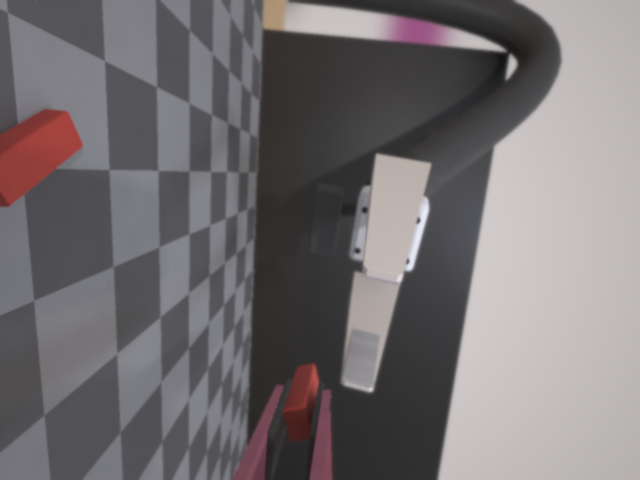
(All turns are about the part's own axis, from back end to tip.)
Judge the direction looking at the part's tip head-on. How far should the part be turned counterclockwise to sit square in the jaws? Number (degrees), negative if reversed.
17
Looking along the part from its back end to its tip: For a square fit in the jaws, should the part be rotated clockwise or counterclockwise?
clockwise
